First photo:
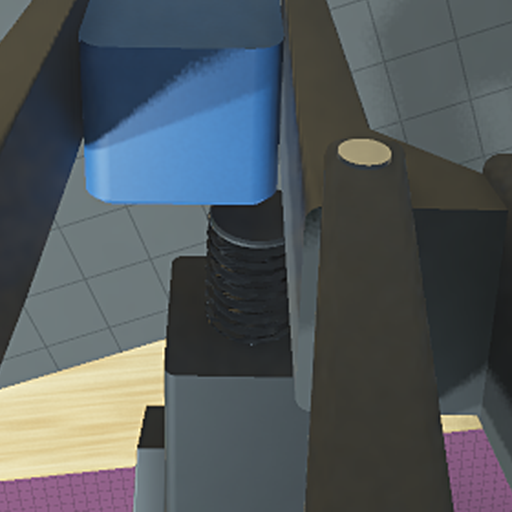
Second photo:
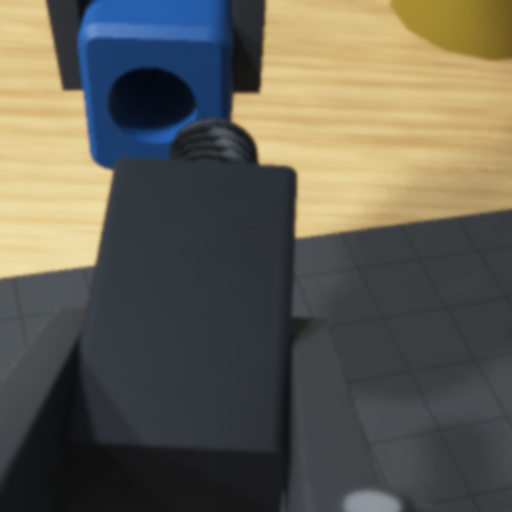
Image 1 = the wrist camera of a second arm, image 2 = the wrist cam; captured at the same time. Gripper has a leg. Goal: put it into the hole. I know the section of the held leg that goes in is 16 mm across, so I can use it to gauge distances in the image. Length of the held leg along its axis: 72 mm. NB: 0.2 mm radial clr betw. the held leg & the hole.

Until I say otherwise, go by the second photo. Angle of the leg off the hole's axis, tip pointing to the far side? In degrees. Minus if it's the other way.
-1
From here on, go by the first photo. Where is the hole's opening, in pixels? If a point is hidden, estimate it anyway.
[180, 150]
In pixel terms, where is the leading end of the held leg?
[257, 212]
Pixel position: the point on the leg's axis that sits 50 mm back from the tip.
[244, 440]
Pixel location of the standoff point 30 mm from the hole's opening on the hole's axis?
[180, 307]
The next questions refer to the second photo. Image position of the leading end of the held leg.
[214, 152]
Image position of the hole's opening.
[152, 106]
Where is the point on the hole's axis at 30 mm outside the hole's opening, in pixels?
[133, 212]
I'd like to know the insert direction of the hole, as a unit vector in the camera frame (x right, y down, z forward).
[0.04, -0.72, 0.69]
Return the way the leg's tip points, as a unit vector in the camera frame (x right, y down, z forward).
[0.06, -0.73, 0.68]
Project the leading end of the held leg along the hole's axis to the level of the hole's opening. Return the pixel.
[218, 113]
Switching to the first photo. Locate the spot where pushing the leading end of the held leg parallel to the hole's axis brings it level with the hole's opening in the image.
[259, 148]
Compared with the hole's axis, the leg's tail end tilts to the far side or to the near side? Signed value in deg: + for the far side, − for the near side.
+1
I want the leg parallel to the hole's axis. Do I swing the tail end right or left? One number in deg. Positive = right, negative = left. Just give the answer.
+1
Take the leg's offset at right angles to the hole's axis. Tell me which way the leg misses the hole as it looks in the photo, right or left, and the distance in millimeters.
Right, 12.1 millimeters
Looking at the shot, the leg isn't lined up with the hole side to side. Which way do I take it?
Left
